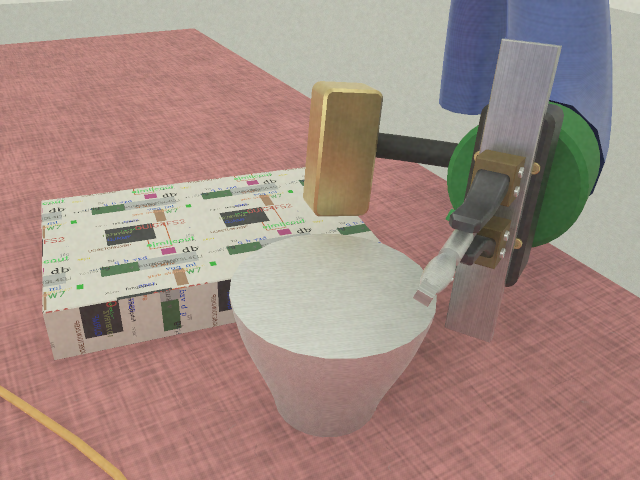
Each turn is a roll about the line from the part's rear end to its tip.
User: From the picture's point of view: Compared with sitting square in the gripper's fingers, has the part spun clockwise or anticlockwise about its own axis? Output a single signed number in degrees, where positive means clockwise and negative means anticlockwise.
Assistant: 18
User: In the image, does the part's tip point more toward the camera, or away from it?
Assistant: Toward
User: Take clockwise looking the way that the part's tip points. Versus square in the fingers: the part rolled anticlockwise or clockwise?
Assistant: Anticlockwise
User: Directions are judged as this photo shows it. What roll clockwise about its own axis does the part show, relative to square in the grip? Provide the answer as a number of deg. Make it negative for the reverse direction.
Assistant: 18
